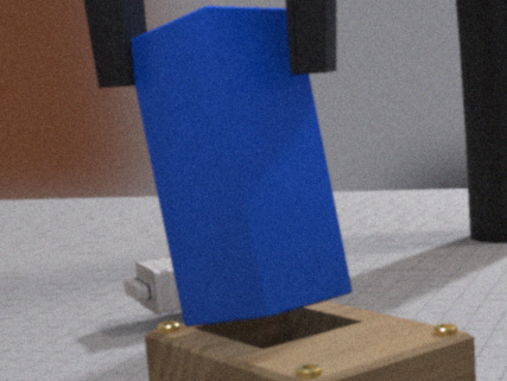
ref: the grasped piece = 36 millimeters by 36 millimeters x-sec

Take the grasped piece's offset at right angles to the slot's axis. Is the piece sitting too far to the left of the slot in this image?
Yes
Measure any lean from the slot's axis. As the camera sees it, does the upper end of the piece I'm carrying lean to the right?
No
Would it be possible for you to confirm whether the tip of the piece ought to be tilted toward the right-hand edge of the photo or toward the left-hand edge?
It ought to be tilted toward the left-hand edge.
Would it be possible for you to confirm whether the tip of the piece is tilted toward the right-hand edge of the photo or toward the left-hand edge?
It is tilted toward the right-hand edge.
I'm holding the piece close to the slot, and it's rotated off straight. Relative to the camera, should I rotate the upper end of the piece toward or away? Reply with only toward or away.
toward
